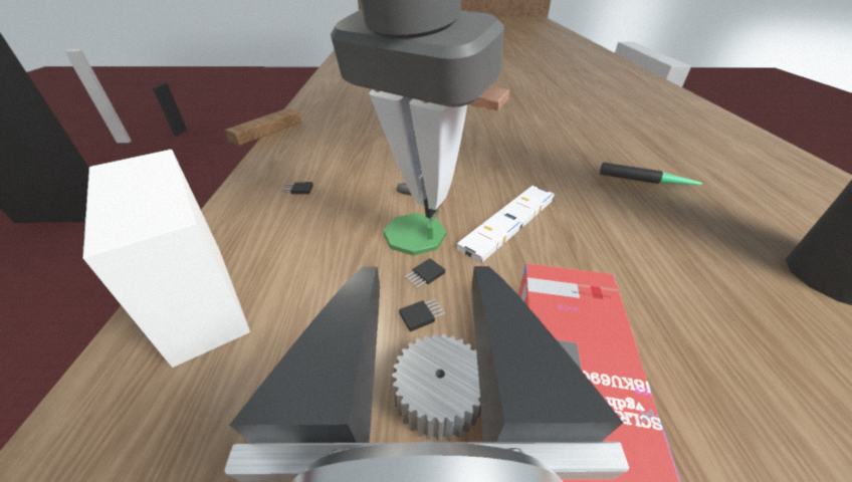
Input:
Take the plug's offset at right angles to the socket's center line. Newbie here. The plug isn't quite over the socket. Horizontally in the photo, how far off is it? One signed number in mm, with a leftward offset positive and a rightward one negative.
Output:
-3.2 mm

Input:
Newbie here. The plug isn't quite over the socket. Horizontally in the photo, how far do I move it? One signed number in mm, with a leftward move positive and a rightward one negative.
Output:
+3.2 mm

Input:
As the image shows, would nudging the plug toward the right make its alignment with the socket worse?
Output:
Yes

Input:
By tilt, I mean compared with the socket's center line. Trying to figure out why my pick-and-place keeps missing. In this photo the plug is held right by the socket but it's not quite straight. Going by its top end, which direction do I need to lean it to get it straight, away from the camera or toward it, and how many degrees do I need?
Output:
Away from the camera, 11°

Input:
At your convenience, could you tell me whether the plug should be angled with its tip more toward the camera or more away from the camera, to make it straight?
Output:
Toward

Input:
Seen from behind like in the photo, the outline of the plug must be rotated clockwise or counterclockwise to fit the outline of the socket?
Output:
counterclockwise
